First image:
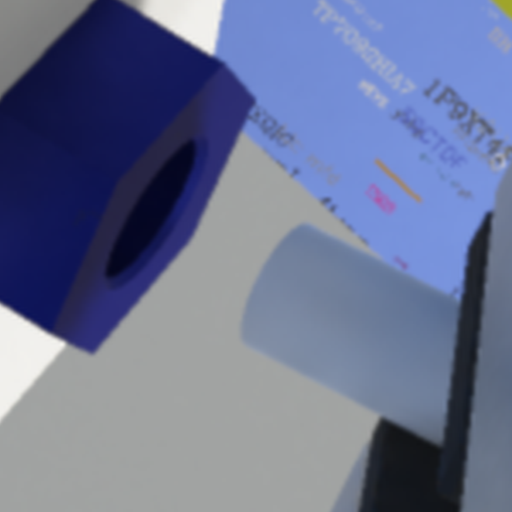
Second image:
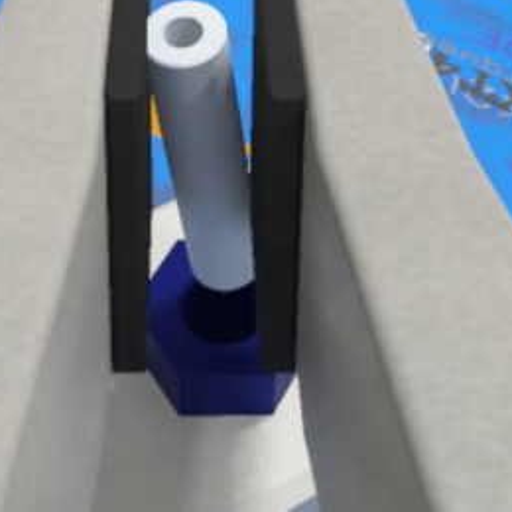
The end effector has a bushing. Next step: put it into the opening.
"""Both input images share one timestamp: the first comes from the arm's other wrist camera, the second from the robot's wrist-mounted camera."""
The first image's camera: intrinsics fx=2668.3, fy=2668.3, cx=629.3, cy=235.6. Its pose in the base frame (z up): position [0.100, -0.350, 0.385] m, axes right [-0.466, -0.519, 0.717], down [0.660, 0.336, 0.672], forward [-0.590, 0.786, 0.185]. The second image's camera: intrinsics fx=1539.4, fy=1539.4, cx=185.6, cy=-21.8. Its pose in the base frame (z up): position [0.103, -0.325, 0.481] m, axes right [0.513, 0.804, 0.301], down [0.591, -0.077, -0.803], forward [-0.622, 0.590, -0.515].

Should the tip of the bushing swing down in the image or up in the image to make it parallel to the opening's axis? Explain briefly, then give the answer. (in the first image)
Tip at (278,285)
10 mm back along its center line: (473,384)
If it were straight, that would be at (468,401)
The difference has a component of 17.2 px up in the image
At about 22.88 px/mm, that's 17.2 / 22.88 = 0.8 mm
Its rear end leans asin(0.8 / 10) = 5° that way, so its tip points down in the image
Final answer: Up
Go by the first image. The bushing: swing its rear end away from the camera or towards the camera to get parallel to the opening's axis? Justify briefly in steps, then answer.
If it were straight, the bushing would be seen about 78° from end-on
It's seen about 71° from end-on
Its rear end leans 78 - 71 = 7° towards the camera, so its tip points away from the camera
Final answer: Away
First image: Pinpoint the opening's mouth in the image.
(157,212)
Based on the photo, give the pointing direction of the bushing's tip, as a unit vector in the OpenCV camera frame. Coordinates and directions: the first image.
[-0.88, -0.43, 0.21]
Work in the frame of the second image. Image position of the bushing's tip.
(226,258)
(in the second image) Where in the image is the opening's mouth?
(224,304)
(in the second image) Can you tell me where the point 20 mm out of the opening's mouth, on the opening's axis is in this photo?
(229,154)
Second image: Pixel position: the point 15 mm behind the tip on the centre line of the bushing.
(206,153)
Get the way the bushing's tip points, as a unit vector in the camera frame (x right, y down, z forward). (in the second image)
[0.12, 0.67, 0.73]
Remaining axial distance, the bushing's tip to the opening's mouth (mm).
6.3 mm
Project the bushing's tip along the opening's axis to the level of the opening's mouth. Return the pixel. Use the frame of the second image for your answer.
(225,302)
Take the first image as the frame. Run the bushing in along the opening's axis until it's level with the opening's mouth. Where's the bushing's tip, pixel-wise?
(159,212)
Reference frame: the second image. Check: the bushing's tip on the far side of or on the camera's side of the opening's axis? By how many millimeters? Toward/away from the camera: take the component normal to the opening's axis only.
0.2 mm to the far side
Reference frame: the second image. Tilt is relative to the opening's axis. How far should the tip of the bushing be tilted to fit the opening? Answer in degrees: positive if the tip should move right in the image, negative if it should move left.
-7°
